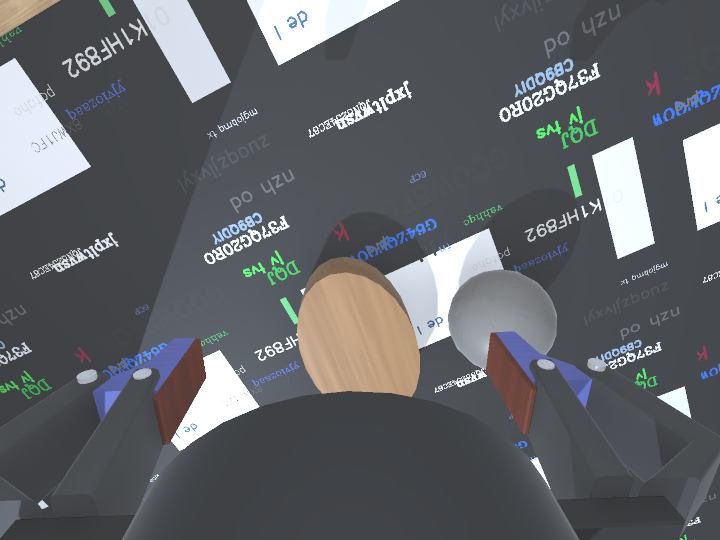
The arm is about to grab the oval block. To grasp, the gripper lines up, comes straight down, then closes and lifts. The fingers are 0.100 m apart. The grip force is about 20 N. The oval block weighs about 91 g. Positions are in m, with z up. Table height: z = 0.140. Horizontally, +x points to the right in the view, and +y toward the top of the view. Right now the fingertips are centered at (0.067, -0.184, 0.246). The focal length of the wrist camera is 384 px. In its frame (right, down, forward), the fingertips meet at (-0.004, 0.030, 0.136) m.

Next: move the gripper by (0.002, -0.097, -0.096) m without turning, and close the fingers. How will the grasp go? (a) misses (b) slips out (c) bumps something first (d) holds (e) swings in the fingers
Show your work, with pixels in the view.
Open fingertips: (276, 402) and (424, 398)
Their height above the table: 0.010 m
Way in: clear.
The fingers overlap it by 0.018 m from their tips.
They meet a corner or a slope.
That's too steep for friction to hold.
Answer: b
